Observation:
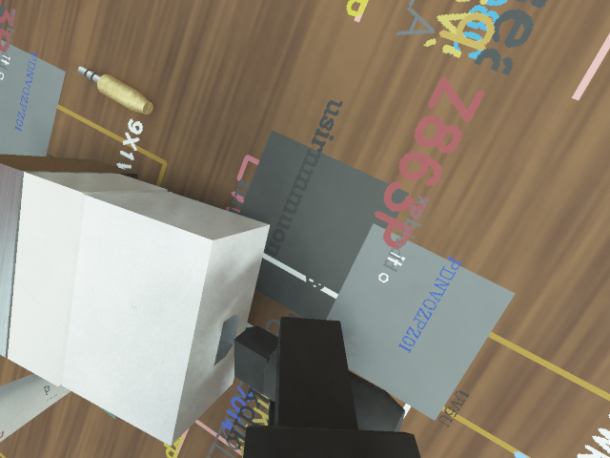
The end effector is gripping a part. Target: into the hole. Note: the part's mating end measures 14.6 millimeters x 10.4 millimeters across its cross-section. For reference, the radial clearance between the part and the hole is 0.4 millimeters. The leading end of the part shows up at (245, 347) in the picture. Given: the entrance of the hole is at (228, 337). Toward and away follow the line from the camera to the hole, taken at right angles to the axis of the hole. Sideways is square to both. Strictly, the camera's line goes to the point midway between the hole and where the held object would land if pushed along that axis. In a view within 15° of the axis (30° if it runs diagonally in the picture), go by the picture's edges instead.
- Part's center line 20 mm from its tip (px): (299, 380)
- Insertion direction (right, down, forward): [-0.92, -0.29, 0.27]
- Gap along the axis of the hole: 0.82 cm

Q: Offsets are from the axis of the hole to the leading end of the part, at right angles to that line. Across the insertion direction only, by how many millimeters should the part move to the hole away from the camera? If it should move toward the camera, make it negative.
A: +4.4 mm

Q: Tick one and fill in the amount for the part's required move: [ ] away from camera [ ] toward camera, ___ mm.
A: Away from camera, 4.4 mm

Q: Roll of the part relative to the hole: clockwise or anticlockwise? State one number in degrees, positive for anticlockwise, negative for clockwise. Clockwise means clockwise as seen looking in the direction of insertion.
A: 18

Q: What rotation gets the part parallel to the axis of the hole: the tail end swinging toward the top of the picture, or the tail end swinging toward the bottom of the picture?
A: Up

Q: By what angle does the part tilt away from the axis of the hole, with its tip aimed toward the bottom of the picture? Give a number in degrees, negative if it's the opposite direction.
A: -6

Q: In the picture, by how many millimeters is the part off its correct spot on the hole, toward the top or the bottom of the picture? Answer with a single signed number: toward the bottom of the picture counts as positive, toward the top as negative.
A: +0.7 mm

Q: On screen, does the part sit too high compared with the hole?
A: No

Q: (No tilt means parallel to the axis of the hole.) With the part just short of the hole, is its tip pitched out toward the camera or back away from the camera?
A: Back away from the camera

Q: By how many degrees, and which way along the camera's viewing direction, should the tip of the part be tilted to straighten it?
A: 11° toward the camera
